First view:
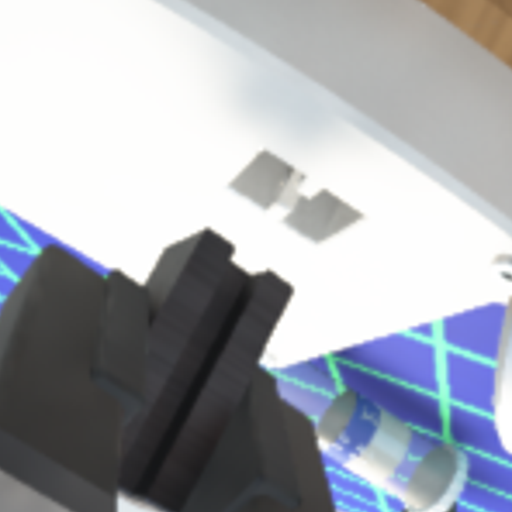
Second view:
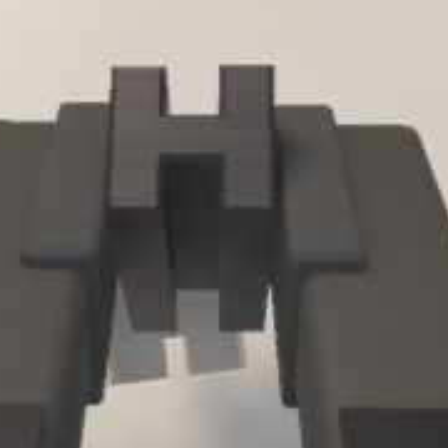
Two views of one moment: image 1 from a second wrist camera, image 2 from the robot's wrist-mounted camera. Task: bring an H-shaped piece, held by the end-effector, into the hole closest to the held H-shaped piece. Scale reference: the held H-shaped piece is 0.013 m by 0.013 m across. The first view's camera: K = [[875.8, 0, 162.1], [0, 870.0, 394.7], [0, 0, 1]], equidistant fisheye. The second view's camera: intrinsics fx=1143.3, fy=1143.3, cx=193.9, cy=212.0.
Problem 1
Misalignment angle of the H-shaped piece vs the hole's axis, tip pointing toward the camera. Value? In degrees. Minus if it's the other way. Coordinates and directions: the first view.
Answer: 0
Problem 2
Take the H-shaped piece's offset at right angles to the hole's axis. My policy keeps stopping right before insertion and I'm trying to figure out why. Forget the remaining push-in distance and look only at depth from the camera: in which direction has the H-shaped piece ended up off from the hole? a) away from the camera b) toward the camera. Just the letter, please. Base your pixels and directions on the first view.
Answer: b
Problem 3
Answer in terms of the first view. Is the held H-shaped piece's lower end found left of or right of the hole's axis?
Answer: left
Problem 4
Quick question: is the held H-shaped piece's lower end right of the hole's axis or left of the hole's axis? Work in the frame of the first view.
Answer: left
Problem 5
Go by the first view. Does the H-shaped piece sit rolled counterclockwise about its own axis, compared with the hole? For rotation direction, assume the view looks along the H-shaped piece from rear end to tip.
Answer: no
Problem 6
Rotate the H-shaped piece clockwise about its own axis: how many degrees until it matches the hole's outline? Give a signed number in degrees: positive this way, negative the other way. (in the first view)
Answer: -8
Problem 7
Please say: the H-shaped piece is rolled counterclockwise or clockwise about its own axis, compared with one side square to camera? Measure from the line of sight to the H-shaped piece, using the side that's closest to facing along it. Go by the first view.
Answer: clockwise
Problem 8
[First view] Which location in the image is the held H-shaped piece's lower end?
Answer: (229, 263)
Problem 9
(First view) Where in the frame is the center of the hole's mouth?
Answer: (292, 201)
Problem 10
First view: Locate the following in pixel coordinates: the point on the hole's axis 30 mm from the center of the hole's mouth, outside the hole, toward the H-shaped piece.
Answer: (182, 410)
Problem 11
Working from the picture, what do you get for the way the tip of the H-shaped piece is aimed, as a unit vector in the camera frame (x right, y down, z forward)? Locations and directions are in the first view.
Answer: [0.46, -0.87, 0.19]
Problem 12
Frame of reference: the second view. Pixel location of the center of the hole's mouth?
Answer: (171, 311)
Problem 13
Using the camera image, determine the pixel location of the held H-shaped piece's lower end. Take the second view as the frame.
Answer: (199, 271)
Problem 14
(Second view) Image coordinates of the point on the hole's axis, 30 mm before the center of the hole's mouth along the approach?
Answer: (157, 201)
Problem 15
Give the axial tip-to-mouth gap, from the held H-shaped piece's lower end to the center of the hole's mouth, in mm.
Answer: 12 mm
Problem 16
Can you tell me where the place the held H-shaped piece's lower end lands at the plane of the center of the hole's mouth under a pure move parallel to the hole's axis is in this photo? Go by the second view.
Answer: (201, 308)
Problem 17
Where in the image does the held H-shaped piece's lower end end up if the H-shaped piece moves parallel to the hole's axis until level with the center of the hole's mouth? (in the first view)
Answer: (270, 187)
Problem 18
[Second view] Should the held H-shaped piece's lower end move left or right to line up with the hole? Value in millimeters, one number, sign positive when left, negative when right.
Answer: 3
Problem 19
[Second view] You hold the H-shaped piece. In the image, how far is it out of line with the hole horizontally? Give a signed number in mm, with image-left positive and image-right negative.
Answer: -3 mm
